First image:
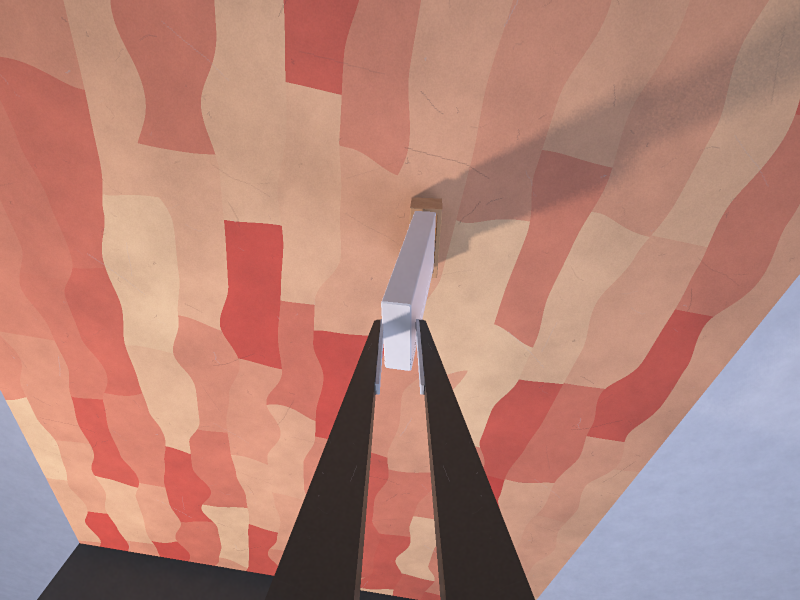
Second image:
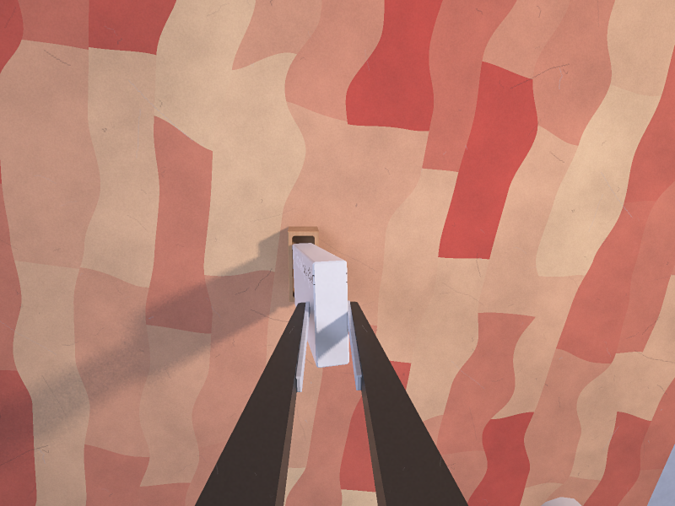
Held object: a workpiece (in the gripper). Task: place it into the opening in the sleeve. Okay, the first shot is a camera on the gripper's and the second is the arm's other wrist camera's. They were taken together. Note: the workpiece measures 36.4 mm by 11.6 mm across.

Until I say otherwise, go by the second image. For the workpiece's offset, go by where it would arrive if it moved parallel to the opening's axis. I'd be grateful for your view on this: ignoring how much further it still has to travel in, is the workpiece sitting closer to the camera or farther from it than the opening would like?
farther
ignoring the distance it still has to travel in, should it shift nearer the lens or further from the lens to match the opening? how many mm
nearer the lens, 3.4 mm
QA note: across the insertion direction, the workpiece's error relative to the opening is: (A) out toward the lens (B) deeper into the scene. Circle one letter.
B
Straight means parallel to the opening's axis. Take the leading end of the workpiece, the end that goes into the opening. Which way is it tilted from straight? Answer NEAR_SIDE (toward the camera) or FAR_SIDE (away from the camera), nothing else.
FAR_SIDE
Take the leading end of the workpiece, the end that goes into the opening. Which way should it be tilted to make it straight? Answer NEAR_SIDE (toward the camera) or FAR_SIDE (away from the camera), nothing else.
NEAR_SIDE
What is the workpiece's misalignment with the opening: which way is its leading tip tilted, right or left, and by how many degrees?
Left, 6 degrees
